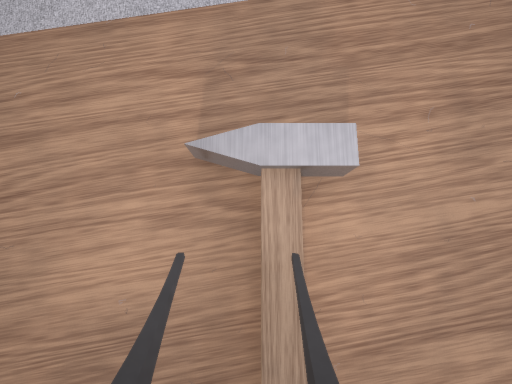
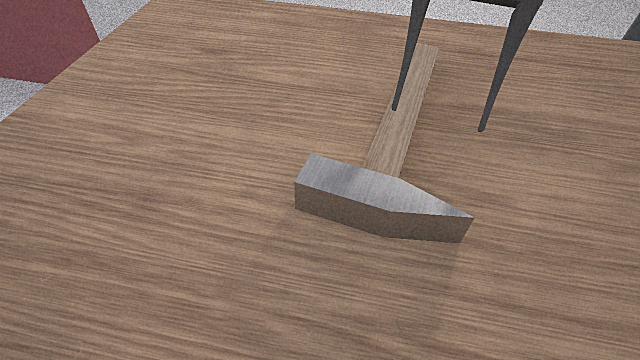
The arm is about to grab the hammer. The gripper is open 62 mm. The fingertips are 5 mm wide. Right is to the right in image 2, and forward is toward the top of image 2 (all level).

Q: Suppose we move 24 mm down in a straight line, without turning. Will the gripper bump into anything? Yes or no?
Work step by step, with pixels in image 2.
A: Path of the gripper's tip: [435, 120] to [427, 144]
Height above the table: 42 mm to 18 mm
After 18 mm, a finger hits the hammer at [391, 129].
Answer: Yes
